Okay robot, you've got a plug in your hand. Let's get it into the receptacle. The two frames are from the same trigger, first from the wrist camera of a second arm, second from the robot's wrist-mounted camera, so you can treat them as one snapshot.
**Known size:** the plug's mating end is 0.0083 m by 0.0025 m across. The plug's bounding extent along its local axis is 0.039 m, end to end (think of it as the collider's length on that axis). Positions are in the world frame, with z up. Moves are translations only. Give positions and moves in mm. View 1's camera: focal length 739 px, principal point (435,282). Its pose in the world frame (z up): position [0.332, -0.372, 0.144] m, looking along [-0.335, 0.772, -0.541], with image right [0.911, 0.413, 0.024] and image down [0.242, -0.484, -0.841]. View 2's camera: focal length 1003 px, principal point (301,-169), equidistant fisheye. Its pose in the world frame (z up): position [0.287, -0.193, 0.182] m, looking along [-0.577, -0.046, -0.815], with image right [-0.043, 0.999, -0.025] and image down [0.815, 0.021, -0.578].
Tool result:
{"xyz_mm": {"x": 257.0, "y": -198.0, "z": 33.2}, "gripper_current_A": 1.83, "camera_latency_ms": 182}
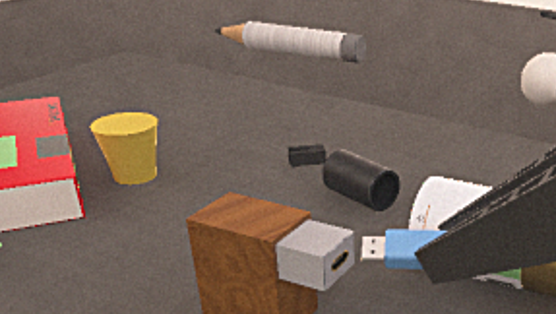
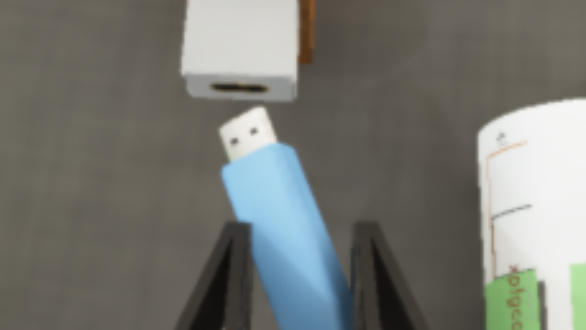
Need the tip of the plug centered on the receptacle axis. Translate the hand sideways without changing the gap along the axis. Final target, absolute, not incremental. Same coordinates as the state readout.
{"x": 257.0, "y": -199.2, "z": 27.7}
